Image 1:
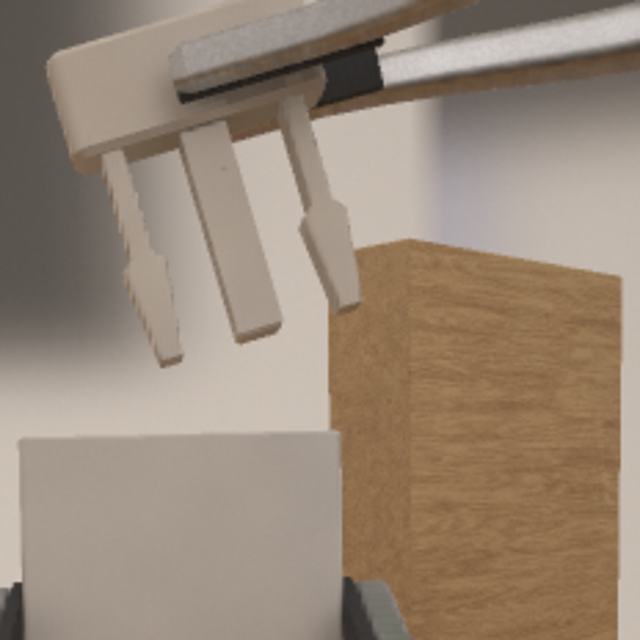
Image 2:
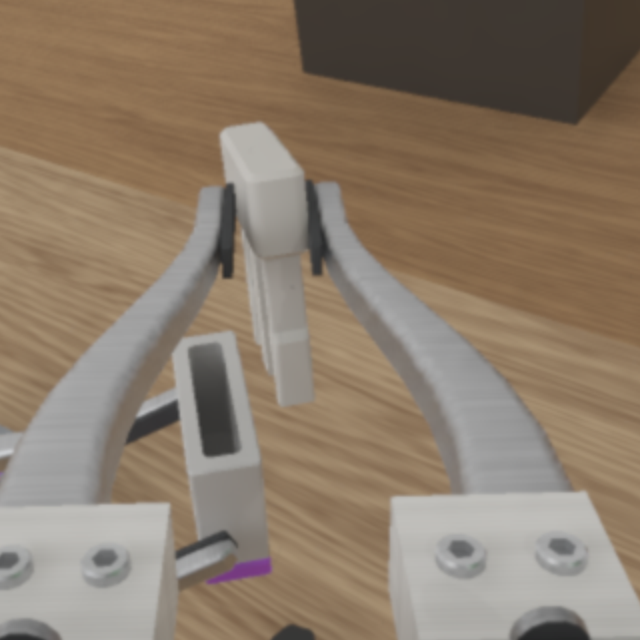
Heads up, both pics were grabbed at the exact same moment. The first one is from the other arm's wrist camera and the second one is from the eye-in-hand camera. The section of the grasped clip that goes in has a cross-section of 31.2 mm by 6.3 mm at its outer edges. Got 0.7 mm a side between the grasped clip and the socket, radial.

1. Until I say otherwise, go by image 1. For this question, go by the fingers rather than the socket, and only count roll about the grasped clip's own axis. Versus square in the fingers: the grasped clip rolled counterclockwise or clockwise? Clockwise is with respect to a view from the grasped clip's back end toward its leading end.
Counterclockwise
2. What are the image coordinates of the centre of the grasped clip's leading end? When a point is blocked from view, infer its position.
[260, 335]
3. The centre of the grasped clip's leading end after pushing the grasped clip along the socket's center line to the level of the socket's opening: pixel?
[261, 451]
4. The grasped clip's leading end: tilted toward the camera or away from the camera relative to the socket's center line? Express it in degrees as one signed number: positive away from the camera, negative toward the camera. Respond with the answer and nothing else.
1.0
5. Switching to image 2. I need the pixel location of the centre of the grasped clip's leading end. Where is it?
[283, 367]
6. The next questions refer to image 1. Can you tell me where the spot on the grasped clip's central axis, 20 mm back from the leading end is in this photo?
[218, 192]
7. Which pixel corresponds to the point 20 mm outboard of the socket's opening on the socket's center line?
[176, 280]
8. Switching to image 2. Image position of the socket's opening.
[212, 396]
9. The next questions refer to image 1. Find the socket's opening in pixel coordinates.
[179, 440]
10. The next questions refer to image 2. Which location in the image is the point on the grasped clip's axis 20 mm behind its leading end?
[271, 268]
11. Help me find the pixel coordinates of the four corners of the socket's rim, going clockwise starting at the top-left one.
[186, 346], [221, 341], [242, 452], [203, 458]
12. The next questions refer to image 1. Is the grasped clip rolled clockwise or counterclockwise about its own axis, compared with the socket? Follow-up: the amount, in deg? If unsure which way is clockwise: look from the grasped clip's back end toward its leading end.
1.6° counterclockwise
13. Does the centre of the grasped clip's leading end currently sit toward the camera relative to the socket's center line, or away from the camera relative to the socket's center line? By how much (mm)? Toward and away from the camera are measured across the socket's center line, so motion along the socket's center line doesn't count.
13.6 mm away
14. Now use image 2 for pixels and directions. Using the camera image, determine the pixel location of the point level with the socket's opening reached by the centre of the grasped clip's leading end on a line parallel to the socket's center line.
[286, 425]
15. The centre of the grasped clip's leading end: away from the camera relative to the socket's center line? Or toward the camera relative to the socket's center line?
Toward
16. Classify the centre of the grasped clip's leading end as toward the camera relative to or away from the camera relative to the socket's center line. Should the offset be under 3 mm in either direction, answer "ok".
Toward
